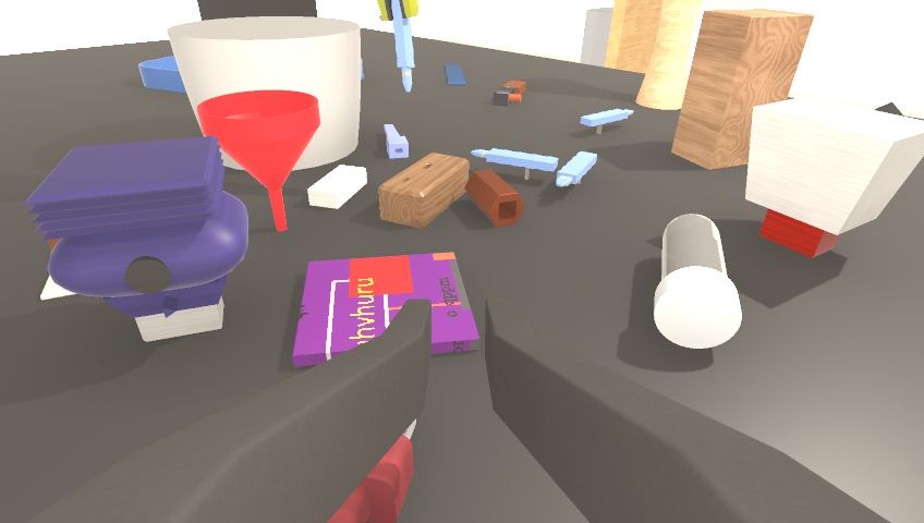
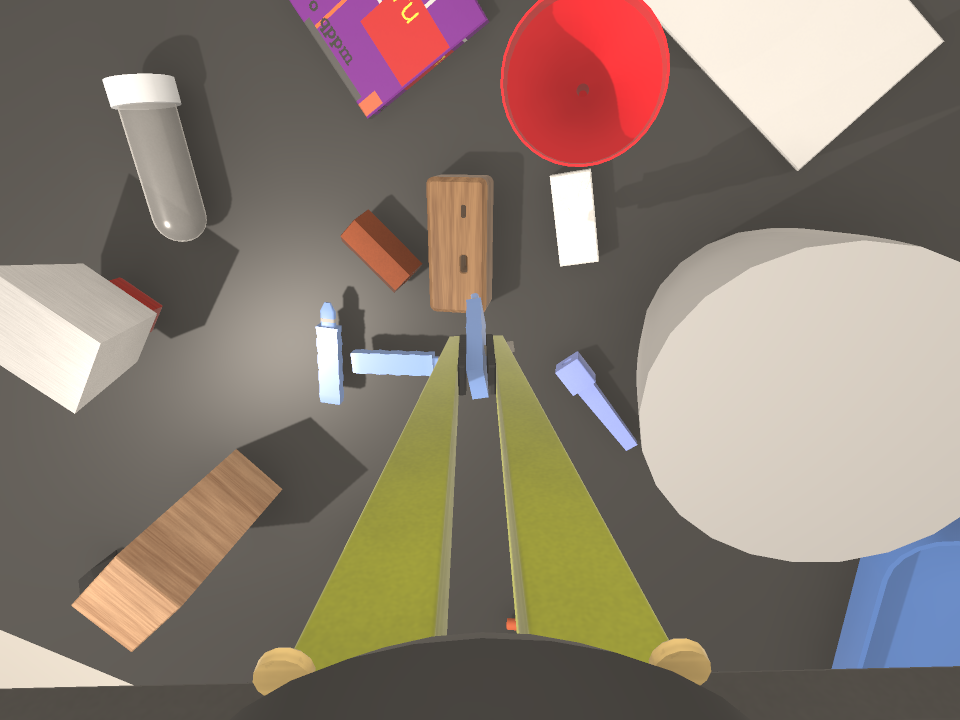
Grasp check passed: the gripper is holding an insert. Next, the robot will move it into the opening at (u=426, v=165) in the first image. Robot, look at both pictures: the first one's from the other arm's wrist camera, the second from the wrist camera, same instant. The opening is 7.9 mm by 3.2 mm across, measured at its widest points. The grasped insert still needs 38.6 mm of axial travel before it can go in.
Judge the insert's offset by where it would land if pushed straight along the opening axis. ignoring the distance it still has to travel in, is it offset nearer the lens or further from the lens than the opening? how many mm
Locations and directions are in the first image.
further from the lens, 9.6 mm
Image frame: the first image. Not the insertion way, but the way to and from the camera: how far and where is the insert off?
9.6 mm too far from the camera
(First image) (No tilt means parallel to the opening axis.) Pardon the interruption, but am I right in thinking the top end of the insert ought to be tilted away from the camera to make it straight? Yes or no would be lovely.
No
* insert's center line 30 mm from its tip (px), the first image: [403, 31]
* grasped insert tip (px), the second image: [475, 296]
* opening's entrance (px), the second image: [463, 264]
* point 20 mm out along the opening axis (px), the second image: [453, 274]
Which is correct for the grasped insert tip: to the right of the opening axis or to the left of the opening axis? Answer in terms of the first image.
left
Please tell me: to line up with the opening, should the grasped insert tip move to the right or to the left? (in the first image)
right
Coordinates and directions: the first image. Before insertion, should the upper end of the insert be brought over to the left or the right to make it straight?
right
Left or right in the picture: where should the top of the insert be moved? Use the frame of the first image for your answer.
Right
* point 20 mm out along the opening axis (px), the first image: [426, 130]
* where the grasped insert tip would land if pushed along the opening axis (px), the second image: [491, 273]
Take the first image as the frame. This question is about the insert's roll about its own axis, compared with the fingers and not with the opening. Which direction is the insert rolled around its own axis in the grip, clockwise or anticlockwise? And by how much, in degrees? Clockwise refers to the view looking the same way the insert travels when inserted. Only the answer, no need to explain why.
anticlockwise, 8.7 degrees
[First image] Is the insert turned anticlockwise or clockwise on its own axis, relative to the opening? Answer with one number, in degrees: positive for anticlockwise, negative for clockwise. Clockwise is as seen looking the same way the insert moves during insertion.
8.7
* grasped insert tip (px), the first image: [408, 91]
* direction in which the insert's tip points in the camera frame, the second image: [-0.02, -0.56, 0.83]
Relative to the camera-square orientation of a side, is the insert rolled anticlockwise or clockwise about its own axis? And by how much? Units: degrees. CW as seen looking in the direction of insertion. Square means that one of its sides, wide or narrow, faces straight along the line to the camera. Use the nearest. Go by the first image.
Hard to tell from this view: somewhere between 28.0 degrees clockwise and 8.0 degrees anticlockwise. A closer look or another angle would help.
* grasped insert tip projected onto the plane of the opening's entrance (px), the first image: [410, 160]
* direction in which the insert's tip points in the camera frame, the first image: [0.07, 0.96, 0.26]
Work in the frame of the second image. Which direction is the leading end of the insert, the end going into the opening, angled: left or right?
left
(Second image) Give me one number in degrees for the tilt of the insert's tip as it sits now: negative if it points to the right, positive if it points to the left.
+10.8°
